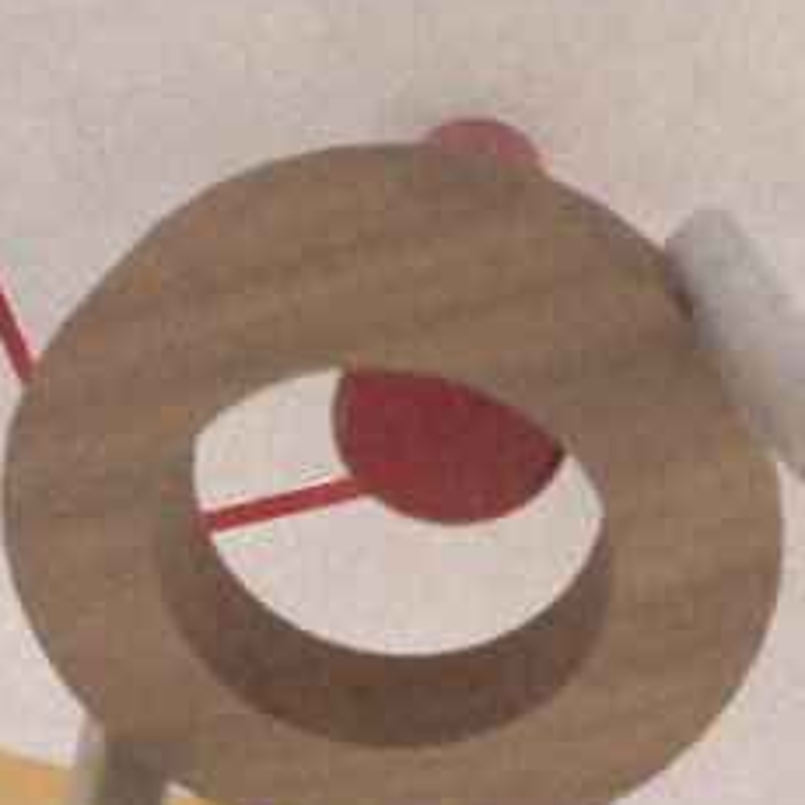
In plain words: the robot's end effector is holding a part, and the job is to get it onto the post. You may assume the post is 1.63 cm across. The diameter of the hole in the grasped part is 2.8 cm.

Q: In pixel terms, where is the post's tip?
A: (450,431)

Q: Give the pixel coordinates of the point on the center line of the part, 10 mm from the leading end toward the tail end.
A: (381,574)

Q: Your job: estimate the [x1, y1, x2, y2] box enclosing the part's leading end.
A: [55, 143, 754, 753]

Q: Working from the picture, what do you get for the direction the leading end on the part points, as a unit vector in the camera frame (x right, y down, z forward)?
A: [0.12, -0.30, 0.95]

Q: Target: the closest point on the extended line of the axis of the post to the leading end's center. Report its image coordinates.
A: (450,433)

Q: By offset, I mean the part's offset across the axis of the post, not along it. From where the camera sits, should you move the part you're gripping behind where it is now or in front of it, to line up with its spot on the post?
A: In front

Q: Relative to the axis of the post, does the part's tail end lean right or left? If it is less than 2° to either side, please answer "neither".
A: neither
